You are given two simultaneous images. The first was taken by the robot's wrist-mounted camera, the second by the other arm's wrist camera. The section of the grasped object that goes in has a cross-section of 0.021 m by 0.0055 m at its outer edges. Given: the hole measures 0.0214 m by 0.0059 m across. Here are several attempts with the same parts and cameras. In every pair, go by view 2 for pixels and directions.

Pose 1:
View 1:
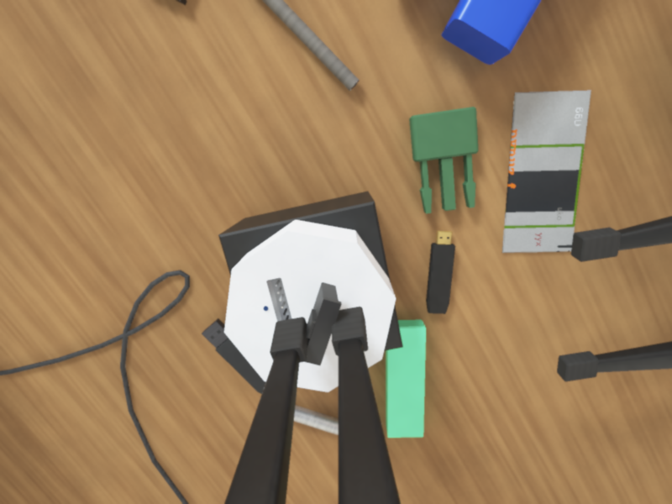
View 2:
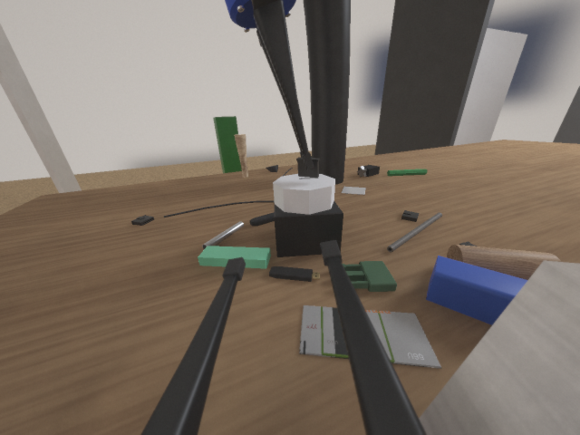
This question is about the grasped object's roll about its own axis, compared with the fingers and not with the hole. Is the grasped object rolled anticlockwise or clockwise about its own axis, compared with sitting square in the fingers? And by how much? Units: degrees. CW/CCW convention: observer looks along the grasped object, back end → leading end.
30° clockwise
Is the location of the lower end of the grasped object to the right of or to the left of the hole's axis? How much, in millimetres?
0 mm
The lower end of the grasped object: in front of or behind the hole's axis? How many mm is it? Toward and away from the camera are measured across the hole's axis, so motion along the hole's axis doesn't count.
15 mm in front
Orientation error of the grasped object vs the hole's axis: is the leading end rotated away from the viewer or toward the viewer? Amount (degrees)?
5° away
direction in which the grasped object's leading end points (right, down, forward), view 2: [0.08, 0.86, 0.50]

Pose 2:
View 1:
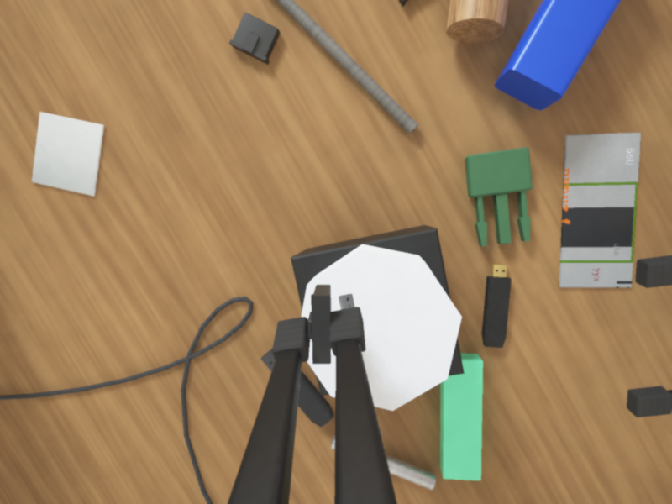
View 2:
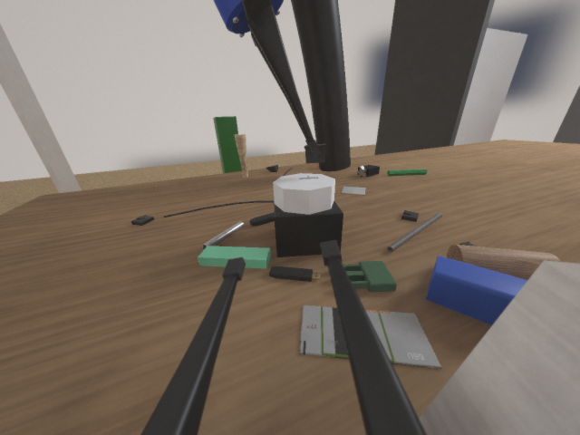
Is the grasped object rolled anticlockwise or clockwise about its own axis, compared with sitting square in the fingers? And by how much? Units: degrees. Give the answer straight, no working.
11° clockwise
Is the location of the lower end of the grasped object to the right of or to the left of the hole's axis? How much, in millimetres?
7 mm right
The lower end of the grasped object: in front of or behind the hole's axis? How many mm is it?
8 mm behind
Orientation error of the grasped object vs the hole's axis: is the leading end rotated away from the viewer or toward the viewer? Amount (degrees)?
5° away
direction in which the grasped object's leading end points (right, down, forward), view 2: [0.10, 0.86, 0.50]

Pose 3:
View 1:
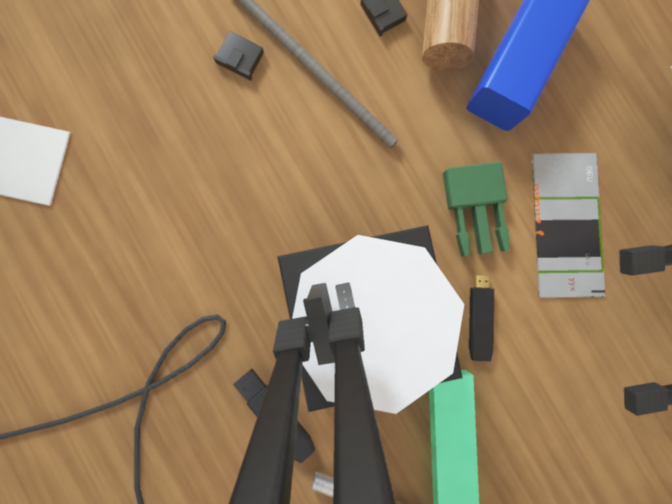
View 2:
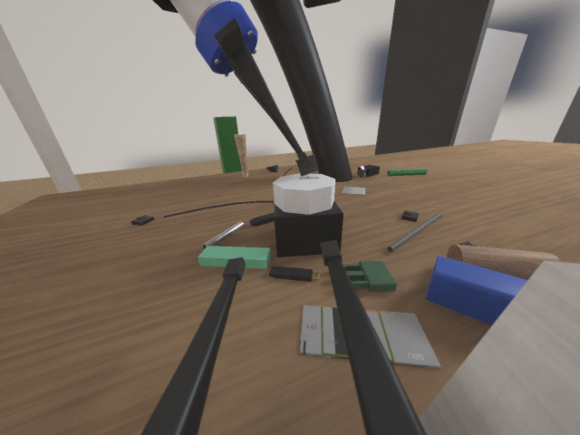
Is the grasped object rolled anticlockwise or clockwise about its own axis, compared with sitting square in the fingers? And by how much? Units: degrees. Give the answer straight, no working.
0°
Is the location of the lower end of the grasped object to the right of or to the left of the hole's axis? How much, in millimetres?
1 mm right
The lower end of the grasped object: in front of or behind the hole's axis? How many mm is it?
9 mm behind
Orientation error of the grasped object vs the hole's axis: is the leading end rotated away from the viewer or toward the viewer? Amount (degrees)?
6° toward
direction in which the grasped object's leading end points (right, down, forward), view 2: [0.32, 0.90, 0.29]
